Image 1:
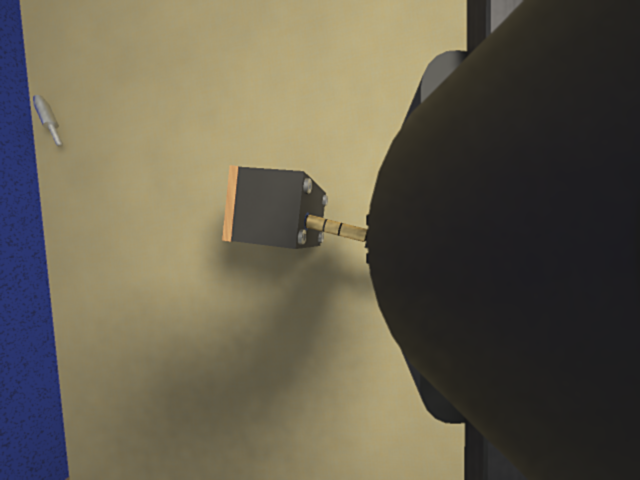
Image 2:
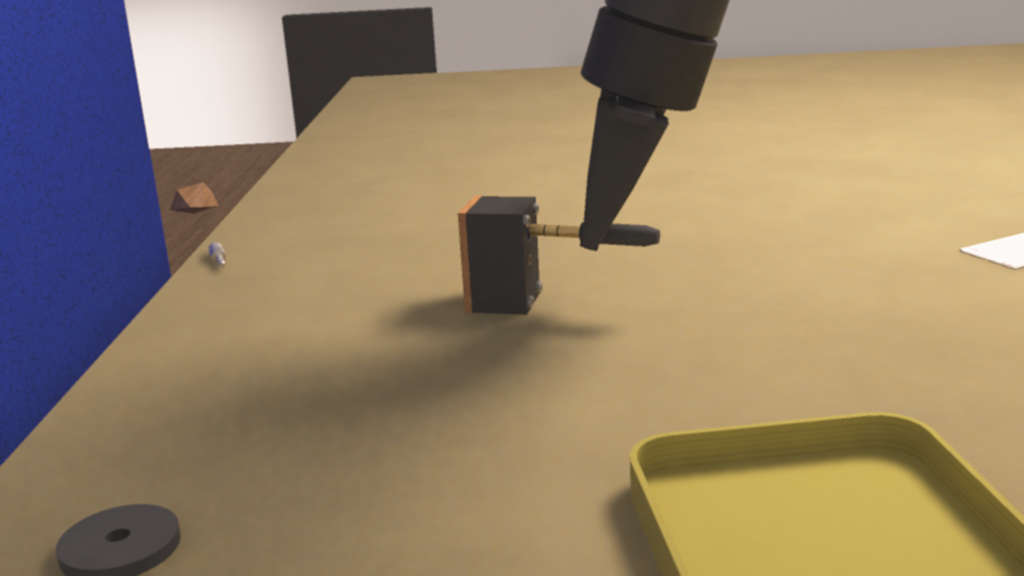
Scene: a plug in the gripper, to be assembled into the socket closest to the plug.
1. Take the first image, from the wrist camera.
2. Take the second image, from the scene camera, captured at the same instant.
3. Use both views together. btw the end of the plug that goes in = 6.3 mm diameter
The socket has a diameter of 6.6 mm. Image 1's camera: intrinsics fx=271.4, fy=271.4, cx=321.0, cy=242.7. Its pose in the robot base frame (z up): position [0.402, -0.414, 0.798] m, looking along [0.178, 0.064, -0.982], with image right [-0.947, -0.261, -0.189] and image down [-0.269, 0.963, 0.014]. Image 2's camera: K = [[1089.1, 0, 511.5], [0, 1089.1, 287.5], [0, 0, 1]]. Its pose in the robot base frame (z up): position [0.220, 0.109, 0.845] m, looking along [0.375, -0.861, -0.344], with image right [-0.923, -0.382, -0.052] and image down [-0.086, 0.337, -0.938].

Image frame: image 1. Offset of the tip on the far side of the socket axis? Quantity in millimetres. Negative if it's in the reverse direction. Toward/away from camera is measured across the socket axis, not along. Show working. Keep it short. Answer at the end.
Image 1: tip at x=306, y=220, socket at x=306, y=221
Image 2: tip at x=529, y=229, socket at x=528, y=233
Let g be the gap along the axis, d the offset away from image 1's camera, and s the offset downward in image 1
s ≈ -0.4 mm
In image 1 it looks -0.1 mm out along the axis: 0.97 g + 0.25 d = -0.1
In image 2 it looks -2.3 mm across the axis (down is positive): 0.94 d + 0.34 s = -2.3
Solving: g = 0.5 mm, d = -2.3 mm
Answer: -2.3
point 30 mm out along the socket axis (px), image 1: x=368, y=228
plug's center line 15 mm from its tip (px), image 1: x=336, y=228
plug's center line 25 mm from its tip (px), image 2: x=573, y=231
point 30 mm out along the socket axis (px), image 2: x=583, y=234
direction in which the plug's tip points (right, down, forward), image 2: [-0.93, -0.07, 0.36]
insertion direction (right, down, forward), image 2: [-0.97, -0.03, 0.24]
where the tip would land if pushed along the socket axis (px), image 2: x=528, y=229
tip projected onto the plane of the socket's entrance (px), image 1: x=305, y=220
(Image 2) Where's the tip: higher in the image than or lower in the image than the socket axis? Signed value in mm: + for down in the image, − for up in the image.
-2.3
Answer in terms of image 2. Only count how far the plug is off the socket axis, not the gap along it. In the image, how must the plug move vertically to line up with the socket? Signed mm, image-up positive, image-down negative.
-2.3 mm
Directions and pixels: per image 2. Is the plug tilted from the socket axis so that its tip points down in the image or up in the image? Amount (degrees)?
up, 2°
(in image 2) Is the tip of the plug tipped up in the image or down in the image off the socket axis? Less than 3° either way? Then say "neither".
neither
